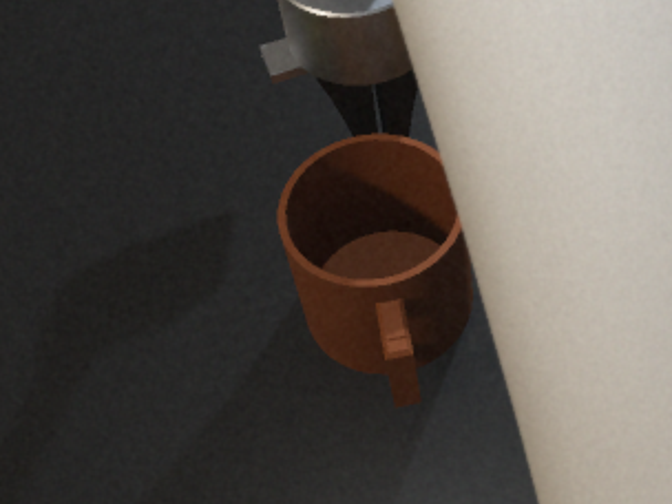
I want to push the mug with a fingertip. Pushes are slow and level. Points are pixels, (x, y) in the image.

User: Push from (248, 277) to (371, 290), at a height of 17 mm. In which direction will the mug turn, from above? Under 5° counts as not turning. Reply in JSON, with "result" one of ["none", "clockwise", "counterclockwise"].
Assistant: {"result": "none"}
